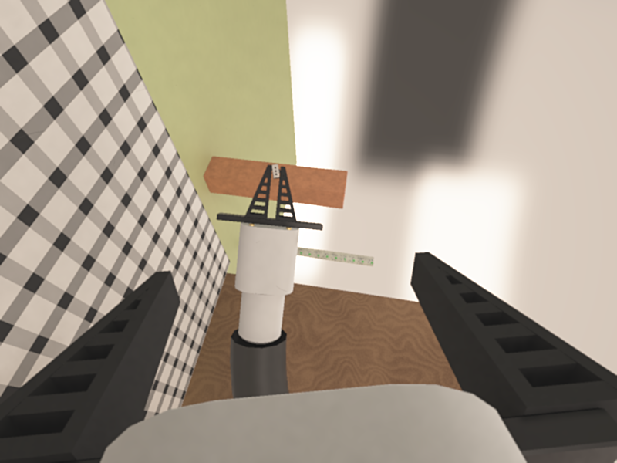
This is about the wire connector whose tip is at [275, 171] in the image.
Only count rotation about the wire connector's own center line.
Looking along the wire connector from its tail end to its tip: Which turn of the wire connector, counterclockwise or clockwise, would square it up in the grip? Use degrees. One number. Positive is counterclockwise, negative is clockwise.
13.1
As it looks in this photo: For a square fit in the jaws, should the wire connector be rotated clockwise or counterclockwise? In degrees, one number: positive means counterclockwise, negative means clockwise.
-13.1
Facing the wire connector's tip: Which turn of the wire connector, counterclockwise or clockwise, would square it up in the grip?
Clockwise
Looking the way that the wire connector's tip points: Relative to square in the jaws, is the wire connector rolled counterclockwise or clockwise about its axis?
Clockwise
